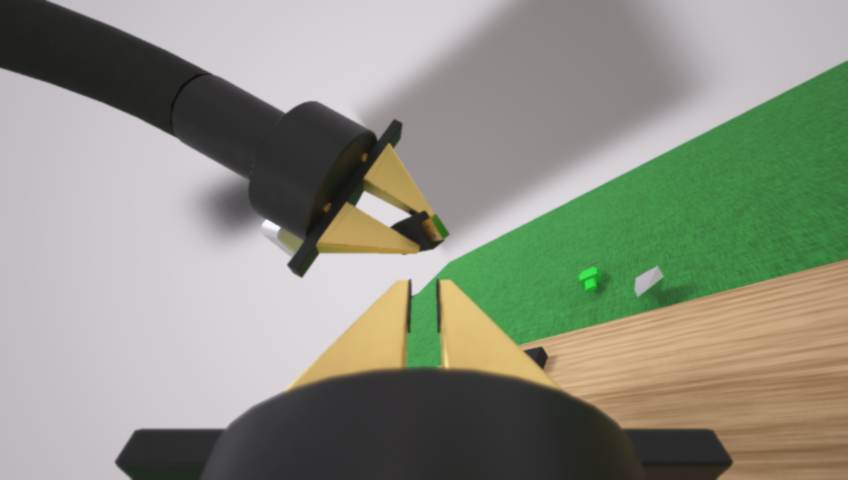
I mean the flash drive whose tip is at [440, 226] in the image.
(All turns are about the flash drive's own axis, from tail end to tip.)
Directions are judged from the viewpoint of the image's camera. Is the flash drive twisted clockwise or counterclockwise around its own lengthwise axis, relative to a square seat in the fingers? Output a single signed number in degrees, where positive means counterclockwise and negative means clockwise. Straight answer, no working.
-19.6
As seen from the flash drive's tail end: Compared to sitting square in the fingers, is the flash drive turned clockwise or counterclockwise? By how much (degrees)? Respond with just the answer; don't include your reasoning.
counterclockwise, 19.6°
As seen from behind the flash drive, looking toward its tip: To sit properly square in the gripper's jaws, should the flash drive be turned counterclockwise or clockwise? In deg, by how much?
clockwise, 19.6°
